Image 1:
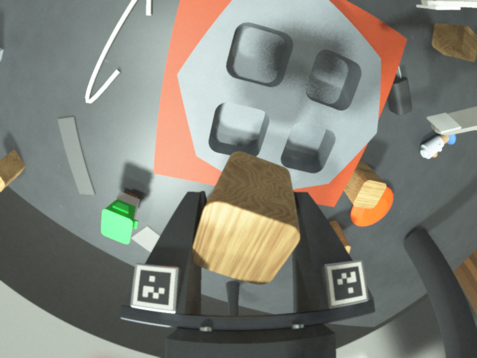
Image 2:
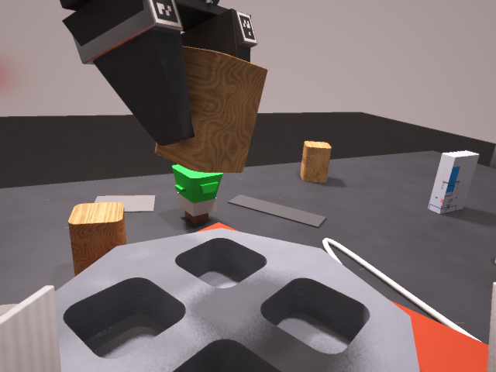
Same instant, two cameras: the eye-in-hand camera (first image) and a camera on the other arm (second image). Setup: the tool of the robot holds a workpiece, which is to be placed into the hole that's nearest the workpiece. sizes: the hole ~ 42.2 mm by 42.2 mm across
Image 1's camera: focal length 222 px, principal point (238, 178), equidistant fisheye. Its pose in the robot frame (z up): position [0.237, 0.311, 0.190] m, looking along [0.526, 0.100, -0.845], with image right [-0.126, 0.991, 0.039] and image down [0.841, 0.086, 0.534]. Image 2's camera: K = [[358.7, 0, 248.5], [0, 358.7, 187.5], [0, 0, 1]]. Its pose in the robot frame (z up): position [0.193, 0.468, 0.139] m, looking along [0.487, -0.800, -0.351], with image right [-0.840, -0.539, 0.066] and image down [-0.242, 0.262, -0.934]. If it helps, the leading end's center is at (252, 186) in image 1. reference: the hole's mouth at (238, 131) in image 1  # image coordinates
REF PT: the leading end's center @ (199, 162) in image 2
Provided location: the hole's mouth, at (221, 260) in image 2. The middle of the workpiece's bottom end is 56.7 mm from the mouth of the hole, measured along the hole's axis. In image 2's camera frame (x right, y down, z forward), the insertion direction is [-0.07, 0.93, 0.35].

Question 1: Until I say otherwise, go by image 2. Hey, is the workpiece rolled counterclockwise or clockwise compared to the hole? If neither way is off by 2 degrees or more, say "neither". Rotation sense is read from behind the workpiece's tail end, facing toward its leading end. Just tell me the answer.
clockwise
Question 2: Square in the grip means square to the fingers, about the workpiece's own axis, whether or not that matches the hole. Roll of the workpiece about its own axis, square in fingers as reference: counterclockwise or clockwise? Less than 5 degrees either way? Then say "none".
clockwise
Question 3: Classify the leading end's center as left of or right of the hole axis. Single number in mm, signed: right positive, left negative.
-13.4
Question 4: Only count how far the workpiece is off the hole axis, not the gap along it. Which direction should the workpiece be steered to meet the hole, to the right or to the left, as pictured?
It should be steered to the right.
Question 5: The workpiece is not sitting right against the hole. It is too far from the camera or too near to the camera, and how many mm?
Too far from the camera, by 1.2 mm.
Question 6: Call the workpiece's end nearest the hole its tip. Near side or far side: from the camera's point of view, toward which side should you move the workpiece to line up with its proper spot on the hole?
Near side
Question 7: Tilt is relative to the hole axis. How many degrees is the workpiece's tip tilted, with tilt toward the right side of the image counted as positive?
-10°
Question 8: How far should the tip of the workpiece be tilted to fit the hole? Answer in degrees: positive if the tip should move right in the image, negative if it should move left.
+10°
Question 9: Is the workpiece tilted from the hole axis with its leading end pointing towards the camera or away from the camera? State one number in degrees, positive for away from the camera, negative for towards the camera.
-5
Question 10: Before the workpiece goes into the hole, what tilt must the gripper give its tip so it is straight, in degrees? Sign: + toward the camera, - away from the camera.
-5°
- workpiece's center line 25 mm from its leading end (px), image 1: (248, 211)
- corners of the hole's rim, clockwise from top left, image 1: (217, 99), (272, 113), (256, 161), (206, 150)
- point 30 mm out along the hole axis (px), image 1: (240, 147)
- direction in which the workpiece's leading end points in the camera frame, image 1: [0.13, -0.43, 0.89]
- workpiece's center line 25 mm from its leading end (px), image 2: (209, 113)
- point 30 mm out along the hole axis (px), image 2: (223, 211)
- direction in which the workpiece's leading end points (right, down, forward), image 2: [-0.24, 0.94, 0.24]
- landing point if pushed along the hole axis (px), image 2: (197, 258)
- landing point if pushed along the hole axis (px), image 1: (245, 146)
